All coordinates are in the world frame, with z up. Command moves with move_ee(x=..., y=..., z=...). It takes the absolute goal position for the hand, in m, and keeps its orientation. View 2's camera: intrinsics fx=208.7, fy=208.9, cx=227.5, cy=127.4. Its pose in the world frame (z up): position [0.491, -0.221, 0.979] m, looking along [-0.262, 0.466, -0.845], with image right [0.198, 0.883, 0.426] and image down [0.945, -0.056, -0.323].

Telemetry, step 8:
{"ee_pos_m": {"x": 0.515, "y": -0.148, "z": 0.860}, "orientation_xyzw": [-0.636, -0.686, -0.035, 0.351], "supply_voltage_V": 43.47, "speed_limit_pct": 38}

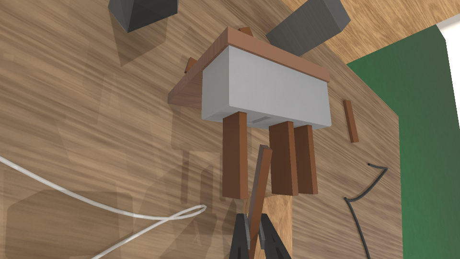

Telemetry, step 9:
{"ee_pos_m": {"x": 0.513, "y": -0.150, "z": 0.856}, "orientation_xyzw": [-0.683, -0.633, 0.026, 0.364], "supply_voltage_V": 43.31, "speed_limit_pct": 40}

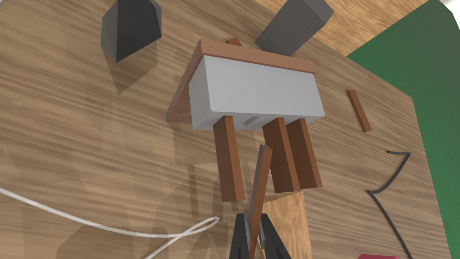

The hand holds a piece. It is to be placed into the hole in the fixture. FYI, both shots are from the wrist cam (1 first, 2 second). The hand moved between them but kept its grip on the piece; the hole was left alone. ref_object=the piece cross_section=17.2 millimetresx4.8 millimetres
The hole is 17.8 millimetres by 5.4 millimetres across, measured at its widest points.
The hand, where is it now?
{"x": 0.513, "y": -0.150, "z": 0.856}
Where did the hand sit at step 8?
{"x": 0.515, "y": -0.148, "z": 0.860}
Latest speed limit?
40%
